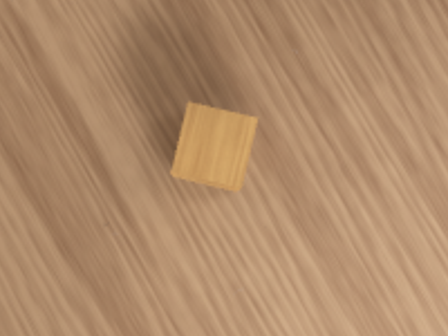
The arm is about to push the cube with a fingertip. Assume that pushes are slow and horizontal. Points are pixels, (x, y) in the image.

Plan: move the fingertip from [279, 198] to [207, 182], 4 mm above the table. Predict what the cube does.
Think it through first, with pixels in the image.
In the image, it goes mostly left.
The center of mass is at [213, 148].
The push's line passes below the center of mass.
Pushing left, below the center of mass, turns it clockwise.
Answer: It slides, and turns clockwise by about 45° (seen from above).
